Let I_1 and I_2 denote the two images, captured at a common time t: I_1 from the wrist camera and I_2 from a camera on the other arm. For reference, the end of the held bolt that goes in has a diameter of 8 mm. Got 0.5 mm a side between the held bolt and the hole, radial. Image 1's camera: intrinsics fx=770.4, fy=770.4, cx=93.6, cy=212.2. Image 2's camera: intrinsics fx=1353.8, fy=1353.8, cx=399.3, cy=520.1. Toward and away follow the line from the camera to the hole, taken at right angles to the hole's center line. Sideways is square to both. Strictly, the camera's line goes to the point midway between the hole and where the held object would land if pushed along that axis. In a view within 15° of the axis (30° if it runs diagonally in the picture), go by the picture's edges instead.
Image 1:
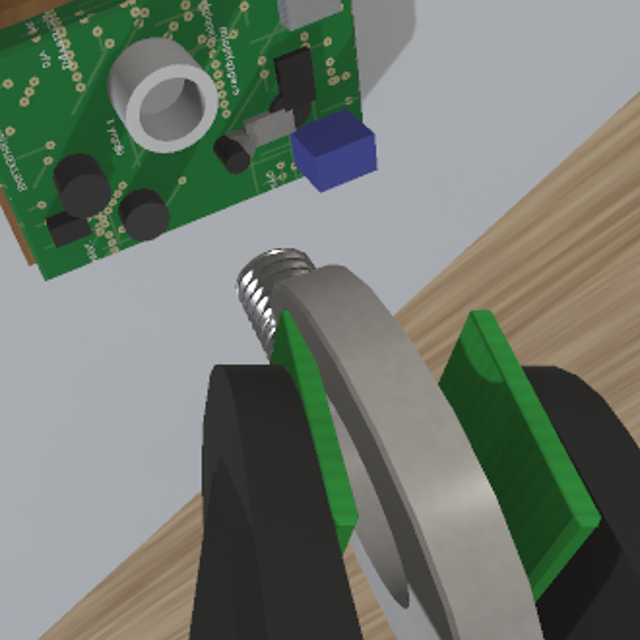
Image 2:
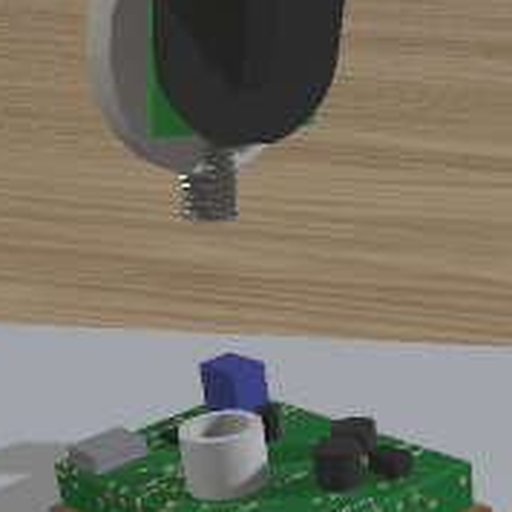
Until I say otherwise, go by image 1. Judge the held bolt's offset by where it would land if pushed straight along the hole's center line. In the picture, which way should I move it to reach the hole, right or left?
right
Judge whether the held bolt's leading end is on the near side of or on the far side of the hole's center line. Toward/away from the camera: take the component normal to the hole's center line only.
Far side
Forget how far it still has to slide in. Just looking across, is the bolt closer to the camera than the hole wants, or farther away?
farther away
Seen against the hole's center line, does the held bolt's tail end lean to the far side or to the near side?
Far side
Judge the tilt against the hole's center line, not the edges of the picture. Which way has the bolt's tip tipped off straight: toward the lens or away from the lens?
Toward the lens, by 2°.
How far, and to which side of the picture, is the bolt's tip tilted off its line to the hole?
5° to the right
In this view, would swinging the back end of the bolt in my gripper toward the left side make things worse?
Yes
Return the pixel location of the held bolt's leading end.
(272, 275)
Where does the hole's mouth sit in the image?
(172, 110)
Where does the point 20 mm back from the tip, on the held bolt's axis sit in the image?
(367, 449)
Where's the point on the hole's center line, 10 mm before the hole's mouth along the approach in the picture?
(200, 147)
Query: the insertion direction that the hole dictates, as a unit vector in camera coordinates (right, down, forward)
[-0.25, -0.55, 0.80]
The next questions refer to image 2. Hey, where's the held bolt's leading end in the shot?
(210, 216)
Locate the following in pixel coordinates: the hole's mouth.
(219, 425)
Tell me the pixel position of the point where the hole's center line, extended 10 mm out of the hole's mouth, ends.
(209, 361)
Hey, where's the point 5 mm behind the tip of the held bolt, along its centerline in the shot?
(208, 180)
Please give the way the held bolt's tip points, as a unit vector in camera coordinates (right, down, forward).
[-0.01, 0.89, 0.45]
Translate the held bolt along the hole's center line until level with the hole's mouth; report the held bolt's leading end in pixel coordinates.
(240, 420)
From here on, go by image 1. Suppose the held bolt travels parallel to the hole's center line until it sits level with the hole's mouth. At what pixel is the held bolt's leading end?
(171, 132)
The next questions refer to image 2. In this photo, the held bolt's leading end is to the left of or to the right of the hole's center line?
Right
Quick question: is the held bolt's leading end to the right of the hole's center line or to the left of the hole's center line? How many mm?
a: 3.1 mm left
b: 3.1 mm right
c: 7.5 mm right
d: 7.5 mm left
b
